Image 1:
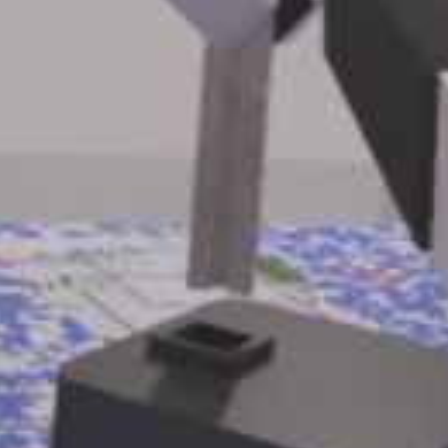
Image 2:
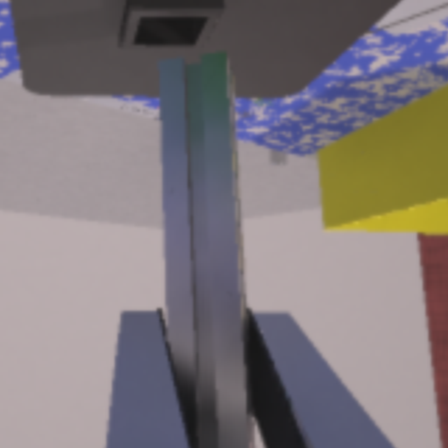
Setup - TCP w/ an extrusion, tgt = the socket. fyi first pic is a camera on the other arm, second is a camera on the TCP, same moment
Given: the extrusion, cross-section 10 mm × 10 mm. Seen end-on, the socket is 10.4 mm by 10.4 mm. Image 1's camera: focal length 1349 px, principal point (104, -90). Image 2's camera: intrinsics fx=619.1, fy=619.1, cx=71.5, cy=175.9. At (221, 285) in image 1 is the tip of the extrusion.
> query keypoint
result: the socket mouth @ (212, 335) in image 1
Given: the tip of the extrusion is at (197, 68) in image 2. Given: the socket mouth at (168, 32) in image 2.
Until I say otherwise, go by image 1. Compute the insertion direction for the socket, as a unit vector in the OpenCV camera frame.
[-0.10, 1.00, -0.01]
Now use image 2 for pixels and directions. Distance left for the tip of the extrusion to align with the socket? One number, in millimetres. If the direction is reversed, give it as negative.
4.2
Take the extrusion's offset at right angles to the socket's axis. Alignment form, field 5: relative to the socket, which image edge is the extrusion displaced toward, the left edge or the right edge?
Right edge
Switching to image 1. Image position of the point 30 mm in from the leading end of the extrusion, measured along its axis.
(236, 90)
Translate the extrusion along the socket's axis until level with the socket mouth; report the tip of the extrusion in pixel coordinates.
(217, 328)
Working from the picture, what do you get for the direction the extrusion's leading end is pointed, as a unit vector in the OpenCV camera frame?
[-0.08, 1.00, -0.03]
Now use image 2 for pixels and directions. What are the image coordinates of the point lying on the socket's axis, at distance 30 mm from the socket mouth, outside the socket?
(173, 217)
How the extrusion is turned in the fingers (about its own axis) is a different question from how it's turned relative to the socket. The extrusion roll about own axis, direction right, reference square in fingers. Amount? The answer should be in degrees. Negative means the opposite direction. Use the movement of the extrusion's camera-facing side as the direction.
-21
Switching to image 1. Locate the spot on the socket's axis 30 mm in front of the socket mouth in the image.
(231, 137)
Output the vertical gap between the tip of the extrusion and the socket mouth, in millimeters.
6.7 mm
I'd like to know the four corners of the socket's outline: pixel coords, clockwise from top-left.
(165, 334), (197, 320), (258, 336), (227, 351)
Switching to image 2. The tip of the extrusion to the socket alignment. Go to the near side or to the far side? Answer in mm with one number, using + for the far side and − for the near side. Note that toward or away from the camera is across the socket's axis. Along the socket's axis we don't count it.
0.3
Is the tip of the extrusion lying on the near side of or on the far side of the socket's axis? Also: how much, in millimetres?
Near side, 0.3 mm
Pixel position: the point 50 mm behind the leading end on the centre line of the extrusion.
(212, 408)
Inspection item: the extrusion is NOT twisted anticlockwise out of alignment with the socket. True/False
False
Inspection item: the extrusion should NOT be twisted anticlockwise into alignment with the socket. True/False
True
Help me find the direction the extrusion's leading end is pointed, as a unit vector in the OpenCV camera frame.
[0.01, -0.97, 0.24]
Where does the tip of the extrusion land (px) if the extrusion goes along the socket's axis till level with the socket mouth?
(195, 29)
